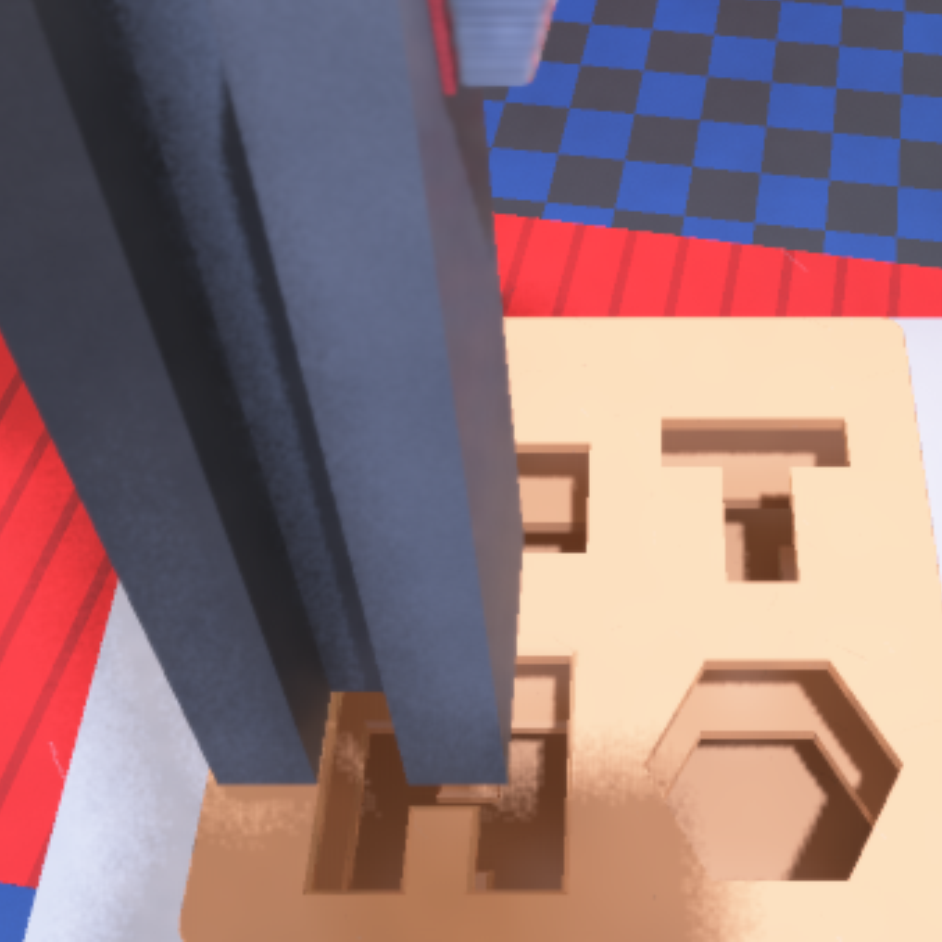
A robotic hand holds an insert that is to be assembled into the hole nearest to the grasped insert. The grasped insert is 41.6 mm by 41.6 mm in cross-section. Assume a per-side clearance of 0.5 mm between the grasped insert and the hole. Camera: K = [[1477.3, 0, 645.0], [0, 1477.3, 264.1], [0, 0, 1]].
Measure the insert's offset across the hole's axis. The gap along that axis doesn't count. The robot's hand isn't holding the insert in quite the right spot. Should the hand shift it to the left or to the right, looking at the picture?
It should shift it to the right.
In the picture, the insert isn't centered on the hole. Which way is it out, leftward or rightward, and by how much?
Leftward, 6 mm
